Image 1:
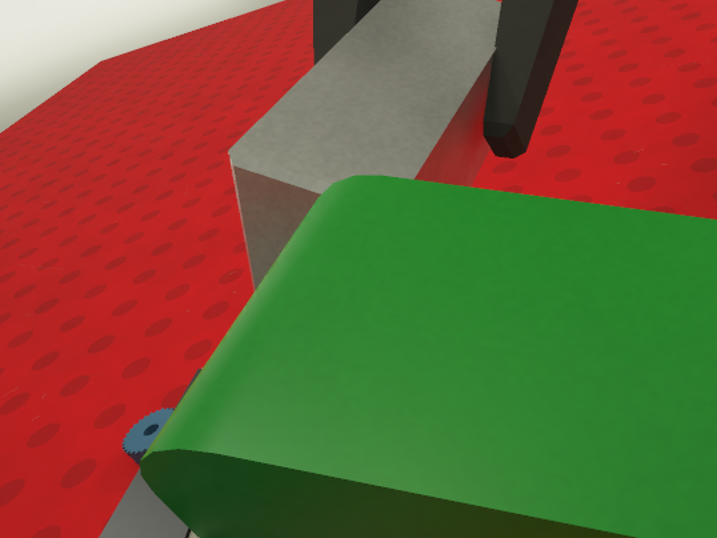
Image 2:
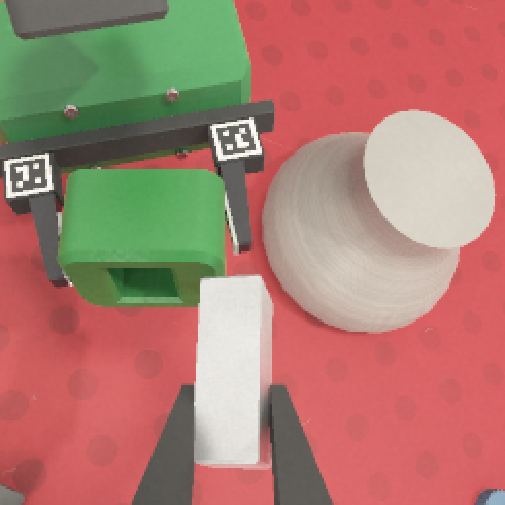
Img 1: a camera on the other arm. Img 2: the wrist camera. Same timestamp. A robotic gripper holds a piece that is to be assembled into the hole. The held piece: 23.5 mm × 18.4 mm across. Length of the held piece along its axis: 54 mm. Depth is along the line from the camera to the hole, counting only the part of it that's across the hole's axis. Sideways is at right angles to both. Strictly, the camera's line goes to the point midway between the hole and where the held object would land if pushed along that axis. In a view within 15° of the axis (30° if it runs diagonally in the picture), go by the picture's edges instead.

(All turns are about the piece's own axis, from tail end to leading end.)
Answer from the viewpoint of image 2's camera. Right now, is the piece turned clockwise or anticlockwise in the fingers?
anticlockwise
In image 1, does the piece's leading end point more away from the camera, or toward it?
toward
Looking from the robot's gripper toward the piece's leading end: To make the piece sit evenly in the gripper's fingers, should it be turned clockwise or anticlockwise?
clockwise
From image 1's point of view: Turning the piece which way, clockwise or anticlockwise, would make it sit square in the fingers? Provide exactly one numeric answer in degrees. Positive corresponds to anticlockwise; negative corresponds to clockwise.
11.7
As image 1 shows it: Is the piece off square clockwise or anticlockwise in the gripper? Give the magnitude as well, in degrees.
clockwise, 11.7°
